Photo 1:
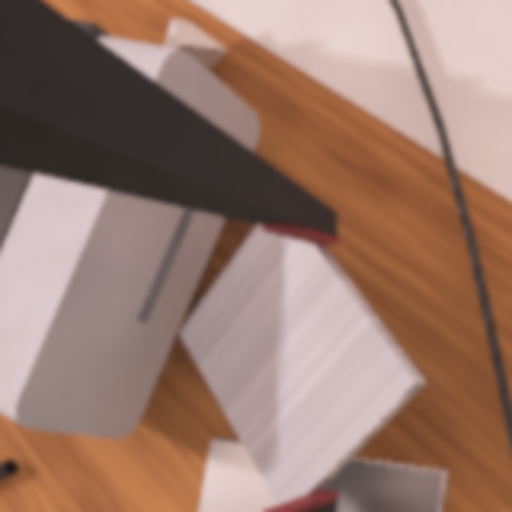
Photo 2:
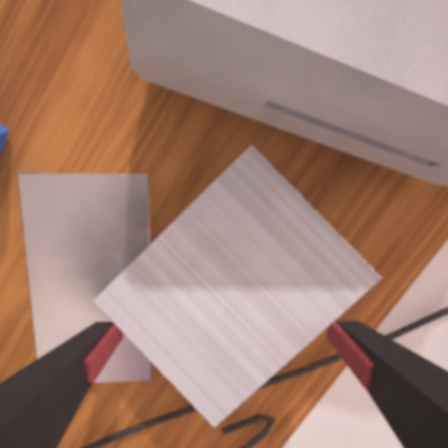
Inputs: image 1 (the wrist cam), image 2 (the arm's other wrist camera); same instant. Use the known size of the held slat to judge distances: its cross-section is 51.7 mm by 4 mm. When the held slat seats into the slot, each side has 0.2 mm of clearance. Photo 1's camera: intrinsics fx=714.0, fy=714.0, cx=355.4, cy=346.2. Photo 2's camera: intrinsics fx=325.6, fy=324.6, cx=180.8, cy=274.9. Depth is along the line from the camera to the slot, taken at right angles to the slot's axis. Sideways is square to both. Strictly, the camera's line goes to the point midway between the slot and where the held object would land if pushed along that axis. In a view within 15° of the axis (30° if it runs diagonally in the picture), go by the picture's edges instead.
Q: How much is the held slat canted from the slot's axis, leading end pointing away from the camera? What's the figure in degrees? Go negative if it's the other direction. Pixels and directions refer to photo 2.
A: +15
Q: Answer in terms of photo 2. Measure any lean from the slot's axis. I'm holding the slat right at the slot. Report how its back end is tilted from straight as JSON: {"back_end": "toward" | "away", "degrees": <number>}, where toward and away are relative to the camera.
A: {"back_end": "toward", "degrees": 15}
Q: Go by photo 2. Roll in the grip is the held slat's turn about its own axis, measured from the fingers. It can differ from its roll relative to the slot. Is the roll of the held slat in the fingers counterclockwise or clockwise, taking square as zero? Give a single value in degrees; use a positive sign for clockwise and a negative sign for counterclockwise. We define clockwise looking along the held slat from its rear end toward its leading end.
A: +3
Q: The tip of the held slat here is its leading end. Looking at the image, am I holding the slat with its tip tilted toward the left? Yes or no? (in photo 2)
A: No
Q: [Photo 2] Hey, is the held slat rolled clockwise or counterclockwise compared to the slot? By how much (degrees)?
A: 14° counterclockwise
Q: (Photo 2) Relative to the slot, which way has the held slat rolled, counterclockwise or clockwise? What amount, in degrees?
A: 14° counterclockwise
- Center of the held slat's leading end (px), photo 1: [231, 268]
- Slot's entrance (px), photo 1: [177, 239]
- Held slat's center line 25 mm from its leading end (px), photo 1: [274, 334]
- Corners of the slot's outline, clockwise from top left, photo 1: [207, 153], [216, 160], [147, 323], [136, 320]
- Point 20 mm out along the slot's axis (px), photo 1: [227, 257]
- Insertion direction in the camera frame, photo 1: [-0.82, -0.33, 0.47]
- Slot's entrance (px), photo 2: [354, 135]
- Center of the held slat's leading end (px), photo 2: [314, 211]
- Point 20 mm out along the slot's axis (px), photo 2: [326, 208]
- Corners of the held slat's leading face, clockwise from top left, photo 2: [251, 144], [382, 277], [374, 277], [249, 149]
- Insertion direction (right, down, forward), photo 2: [0.29, -0.94, -0.20]
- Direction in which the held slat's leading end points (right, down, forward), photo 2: [0.72, -0.69, -0.09]
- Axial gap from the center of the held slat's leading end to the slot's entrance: 21.7 mm
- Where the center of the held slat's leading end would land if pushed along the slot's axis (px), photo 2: [343, 133]
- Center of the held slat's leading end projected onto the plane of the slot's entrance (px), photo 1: [176, 248]
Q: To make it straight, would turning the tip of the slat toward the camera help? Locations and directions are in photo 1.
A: Yes
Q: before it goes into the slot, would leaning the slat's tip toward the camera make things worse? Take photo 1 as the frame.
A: no
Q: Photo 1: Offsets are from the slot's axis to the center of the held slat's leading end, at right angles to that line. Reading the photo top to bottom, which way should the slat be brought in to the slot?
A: Toward the top
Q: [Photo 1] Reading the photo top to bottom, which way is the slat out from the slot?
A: Toward the bottom
